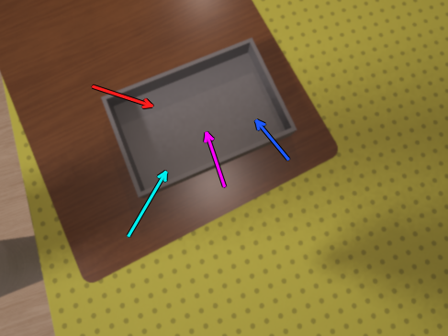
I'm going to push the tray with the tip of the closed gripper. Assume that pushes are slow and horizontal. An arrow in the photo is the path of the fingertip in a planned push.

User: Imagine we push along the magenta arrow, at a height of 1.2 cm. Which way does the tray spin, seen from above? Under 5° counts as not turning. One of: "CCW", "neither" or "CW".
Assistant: neither
